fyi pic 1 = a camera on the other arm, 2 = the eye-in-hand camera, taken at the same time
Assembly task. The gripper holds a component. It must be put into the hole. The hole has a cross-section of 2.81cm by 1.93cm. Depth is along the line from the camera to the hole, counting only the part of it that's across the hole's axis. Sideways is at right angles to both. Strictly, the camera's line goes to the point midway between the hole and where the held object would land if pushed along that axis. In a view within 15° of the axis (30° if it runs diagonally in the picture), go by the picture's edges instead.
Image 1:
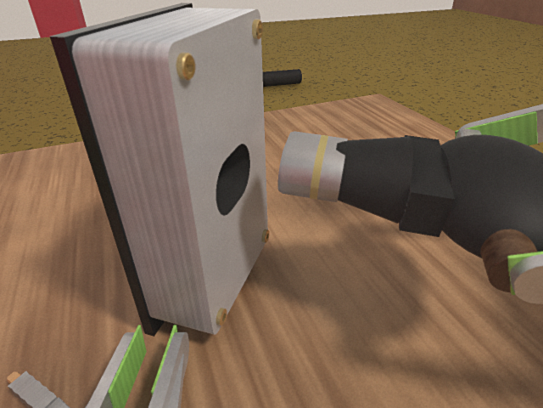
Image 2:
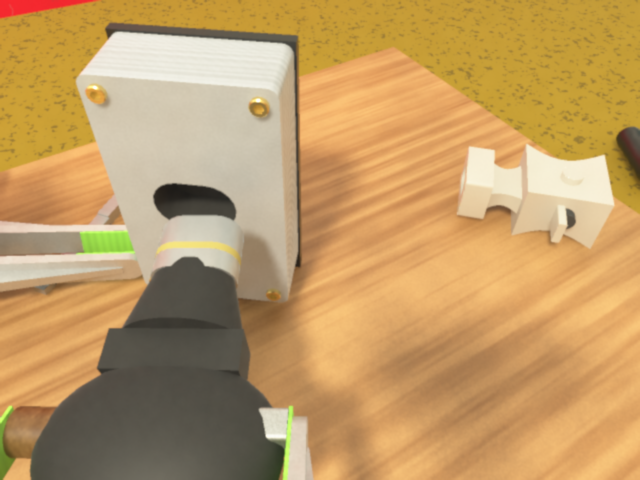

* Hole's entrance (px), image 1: (234, 178)
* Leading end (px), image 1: (285, 161)
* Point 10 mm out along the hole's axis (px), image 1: (263, 183)
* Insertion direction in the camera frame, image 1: [-0.95, -0.16, 0.27]
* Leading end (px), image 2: (204, 231)
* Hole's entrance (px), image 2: (194, 206)
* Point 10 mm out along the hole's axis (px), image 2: (185, 228)
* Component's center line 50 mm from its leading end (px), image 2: (172, 388)
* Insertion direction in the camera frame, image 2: [0.14, -0.72, 0.68]
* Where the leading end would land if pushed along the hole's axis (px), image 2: (216, 198)
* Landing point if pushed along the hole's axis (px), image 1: (242, 155)

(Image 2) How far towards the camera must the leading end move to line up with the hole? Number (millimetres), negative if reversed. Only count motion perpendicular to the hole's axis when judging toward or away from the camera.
-7

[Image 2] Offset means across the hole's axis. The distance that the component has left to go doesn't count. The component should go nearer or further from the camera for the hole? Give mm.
Further, 7 mm.

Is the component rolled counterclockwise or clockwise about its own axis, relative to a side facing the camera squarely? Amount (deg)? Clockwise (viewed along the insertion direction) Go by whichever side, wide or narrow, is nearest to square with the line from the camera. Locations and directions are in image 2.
Counterclockwise, 18°

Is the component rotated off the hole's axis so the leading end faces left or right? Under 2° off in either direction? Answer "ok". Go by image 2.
Left

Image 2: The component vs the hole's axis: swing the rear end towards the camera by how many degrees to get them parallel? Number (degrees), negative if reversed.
+2
